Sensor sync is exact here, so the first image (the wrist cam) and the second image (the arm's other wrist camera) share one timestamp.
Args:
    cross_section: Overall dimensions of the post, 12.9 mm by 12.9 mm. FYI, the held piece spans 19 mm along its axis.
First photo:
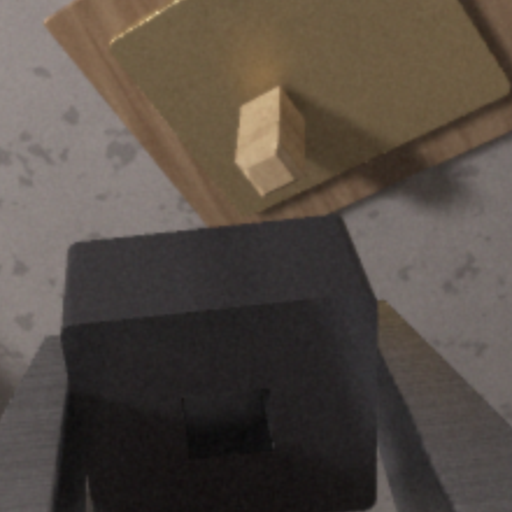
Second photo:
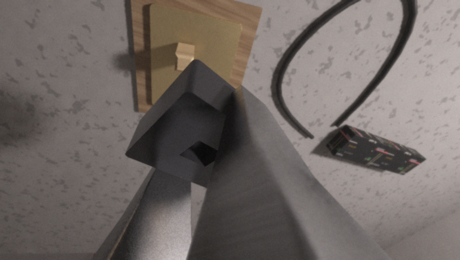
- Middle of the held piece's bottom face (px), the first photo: (214,333)
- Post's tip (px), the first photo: (270,174)
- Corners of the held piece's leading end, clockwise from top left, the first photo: (65,241), (344,211), (347,415), (100,441)
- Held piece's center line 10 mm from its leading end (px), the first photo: (221,377)
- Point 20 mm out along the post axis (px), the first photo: (267,224)
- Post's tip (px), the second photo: (183,64)
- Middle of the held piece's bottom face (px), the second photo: (206,121)
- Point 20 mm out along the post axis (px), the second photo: (181,76)
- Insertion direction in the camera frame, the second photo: [-0.12, -0.63, 0.77]
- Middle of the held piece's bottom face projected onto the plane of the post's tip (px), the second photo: (204,68)
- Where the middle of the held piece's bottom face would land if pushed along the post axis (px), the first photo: (237,131)
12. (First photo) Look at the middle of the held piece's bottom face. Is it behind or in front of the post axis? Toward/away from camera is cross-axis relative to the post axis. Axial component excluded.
In front
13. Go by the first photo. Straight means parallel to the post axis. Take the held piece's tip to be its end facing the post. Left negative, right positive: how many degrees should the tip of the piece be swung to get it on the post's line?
11°
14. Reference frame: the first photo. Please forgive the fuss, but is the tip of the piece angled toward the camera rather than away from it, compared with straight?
No
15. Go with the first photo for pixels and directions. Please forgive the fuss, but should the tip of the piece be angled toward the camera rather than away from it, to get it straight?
Yes
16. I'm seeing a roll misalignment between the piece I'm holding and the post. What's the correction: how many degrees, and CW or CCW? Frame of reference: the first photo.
30° CCW
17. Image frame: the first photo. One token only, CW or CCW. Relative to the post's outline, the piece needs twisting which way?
CCW
